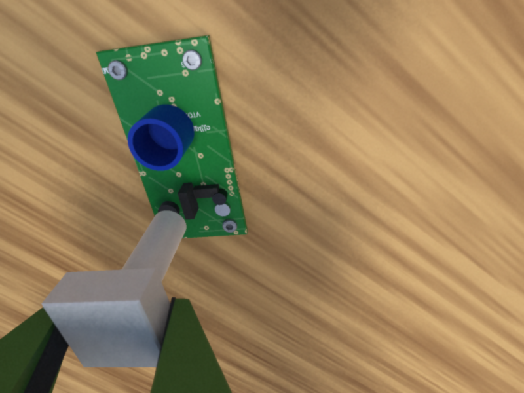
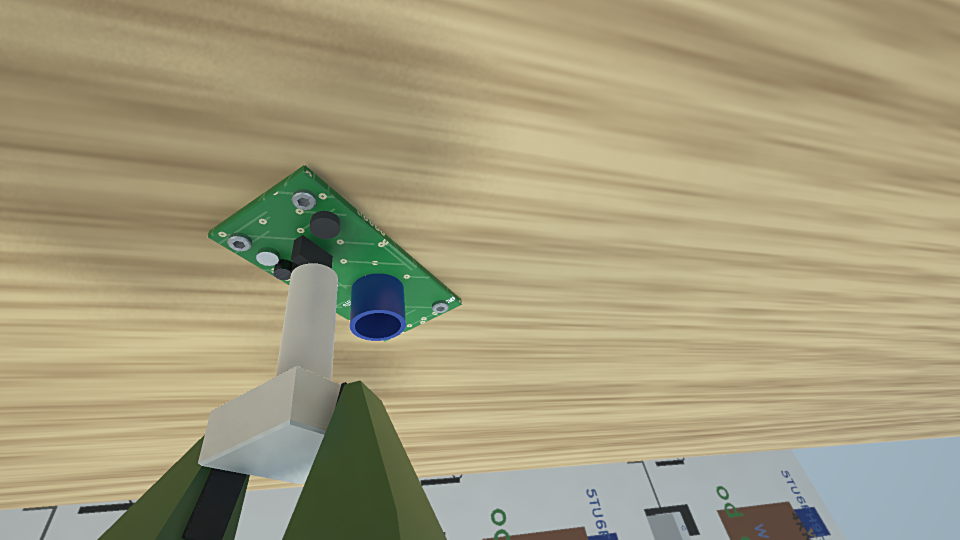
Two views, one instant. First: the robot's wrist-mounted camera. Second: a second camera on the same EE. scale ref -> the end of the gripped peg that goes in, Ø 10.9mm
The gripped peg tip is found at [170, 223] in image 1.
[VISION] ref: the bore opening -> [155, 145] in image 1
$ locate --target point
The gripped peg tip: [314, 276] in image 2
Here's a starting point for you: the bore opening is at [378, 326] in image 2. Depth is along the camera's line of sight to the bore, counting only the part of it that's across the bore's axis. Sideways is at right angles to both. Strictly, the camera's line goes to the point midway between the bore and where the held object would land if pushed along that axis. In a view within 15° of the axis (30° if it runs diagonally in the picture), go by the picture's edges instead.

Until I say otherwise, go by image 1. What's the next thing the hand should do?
Move the gripped peg 16.3 mm left and 21.9 mm closer to the camera. Then slide it straight in.
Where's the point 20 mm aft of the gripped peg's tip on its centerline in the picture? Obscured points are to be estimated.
[147, 265]
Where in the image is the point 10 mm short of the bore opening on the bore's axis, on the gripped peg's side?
[142, 160]
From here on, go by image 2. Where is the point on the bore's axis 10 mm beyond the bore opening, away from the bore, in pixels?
[378, 356]
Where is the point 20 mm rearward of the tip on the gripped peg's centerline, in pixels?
[307, 347]
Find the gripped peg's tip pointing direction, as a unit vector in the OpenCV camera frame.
[-0.16, -0.74, 0.65]
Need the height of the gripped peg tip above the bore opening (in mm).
0.2
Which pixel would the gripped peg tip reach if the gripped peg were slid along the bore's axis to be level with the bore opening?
[314, 276]
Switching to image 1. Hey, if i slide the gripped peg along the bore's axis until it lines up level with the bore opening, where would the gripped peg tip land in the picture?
[170, 223]
